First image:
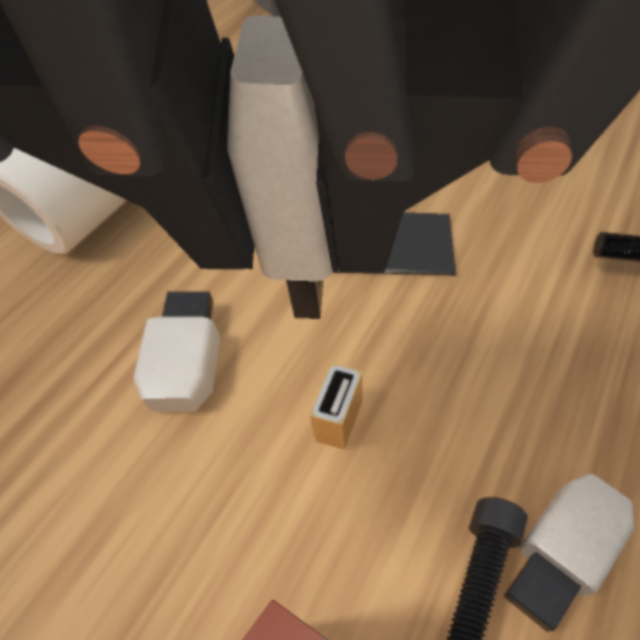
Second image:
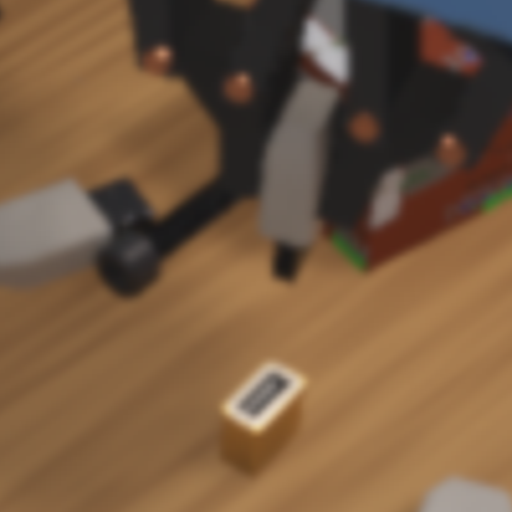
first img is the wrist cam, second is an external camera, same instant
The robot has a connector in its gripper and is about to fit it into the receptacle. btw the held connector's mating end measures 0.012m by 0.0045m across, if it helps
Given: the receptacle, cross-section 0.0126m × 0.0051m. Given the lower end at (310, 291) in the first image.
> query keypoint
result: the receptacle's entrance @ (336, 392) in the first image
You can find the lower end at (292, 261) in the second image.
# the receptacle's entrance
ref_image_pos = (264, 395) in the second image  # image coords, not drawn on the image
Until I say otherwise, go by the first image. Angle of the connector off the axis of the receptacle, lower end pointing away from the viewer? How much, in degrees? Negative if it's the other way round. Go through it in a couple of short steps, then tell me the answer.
If it were straight, the connector would be seen about 43° from end-on
It's seen about 42° from end-on
Its back end leans 43 - 42 = 1° toward the viewer, so its lower end points away from the viewer
Final answer: 1
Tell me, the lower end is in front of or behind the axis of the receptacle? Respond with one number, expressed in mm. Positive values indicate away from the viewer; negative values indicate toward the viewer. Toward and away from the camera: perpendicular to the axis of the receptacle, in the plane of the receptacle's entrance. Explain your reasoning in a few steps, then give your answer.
The first image: lower end at (310, 291), receptacle at (336, 392)
The second image: lower end at (292, 261), receptacle at (264, 395)
Let g be the gap along the axis, d the offset away from the first image's camera, and s the offset to the right in the first image
s ≈ -2.8 mm
In the first image it looks 17.8 mm out along the axis: 0.52 g + 0.85 d + 0.02 s = 17.8
In the second image it looks 24.4 mm out along the axis: 0.67 g - 0.74 d + 0.08 s = 24.4
Solving: g = 35.8 mm, d = -0.9 mm
Final answer: -0.9
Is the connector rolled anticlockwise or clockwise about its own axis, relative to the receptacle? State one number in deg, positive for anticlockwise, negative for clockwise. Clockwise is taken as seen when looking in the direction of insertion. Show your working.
Across its lower end, its midline runs from (297, 291) to (323, 292)
Matched to the receptacle, that would run from (297, 288) to (322, 295)
So it's rolled about 16° anticlockwise
Final answer: 16
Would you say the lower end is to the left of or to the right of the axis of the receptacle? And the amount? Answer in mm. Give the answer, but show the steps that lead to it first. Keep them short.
Lower end at (310, 291), receptacle at (336, 392)
Gap along the axis ≈ 35.8 mm
Pushed straight in, it lands at (325, 397)
Its miss has a component of 11.5 px to the left
Scale that way ≈ 4.16 px/mm
Offset = 11.5 / 4.16 = 2.8 mm
Final answer: 2.8 mm left
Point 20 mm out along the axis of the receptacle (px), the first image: (331, 342)
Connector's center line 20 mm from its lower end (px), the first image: (293, 190)
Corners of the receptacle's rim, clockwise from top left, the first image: (335, 369), (354, 374), (338, 417), (317, 411)
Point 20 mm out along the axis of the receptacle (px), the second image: (271, 322)
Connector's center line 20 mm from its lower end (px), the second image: (302, 178)
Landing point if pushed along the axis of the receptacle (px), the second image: (279, 394)
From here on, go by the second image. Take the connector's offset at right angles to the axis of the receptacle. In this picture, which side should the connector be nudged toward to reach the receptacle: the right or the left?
It should be nudged toward the left.
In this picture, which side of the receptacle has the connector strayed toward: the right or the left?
It has strayed toward the right.
